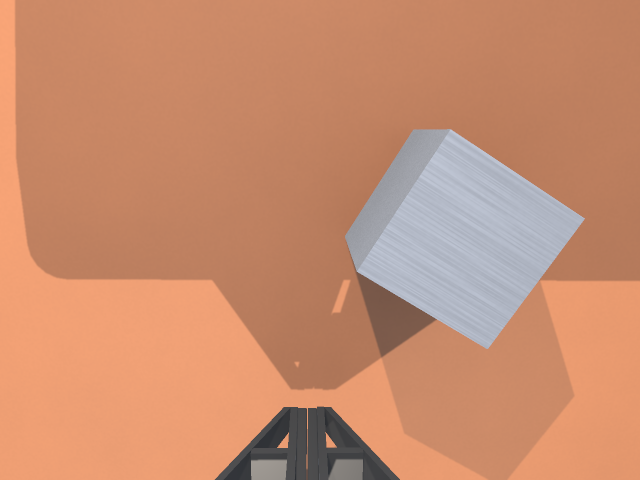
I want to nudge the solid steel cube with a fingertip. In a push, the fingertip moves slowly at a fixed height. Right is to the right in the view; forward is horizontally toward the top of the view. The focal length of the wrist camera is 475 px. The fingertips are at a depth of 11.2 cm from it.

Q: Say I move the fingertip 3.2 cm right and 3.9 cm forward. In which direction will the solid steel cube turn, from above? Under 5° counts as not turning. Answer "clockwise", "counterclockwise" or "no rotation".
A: counterclockwise

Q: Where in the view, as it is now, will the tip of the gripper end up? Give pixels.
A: (454, 255)

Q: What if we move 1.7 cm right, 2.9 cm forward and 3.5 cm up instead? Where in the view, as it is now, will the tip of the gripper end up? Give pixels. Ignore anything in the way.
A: (416, 381)

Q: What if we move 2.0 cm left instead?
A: (223, 419)
